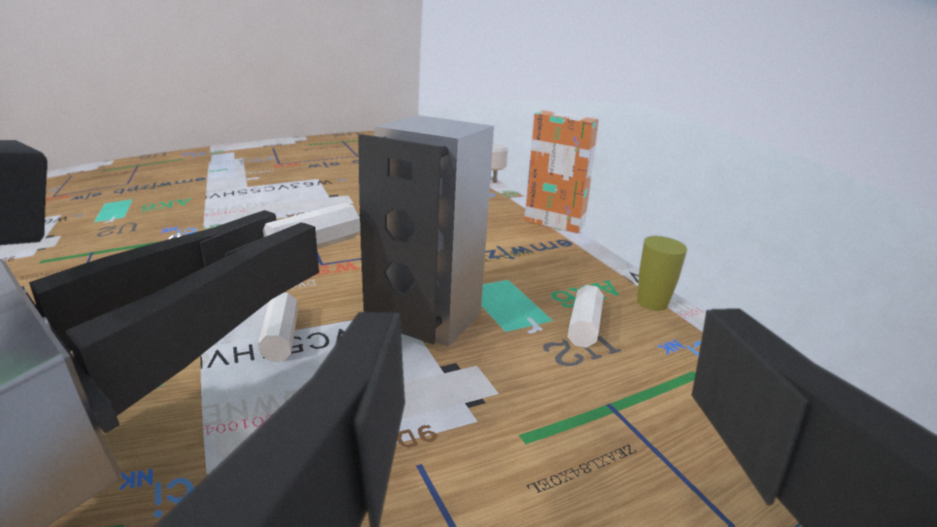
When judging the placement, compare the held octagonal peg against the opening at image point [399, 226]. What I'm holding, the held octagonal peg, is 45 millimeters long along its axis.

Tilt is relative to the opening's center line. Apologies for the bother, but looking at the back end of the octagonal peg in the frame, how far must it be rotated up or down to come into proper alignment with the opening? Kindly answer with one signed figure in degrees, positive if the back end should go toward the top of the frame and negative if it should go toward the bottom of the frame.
-9.8°
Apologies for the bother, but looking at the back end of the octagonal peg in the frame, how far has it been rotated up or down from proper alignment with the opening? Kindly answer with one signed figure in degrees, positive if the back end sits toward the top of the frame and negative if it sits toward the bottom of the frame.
+9.8°
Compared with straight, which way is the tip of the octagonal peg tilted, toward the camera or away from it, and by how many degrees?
Toward the camera, 14.5°
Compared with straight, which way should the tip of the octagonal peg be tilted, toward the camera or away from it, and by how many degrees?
Away from the camera, 14.5°
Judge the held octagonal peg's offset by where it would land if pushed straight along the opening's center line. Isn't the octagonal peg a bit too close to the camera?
No
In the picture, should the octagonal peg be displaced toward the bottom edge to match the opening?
Yes
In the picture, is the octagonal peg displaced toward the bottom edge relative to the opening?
No
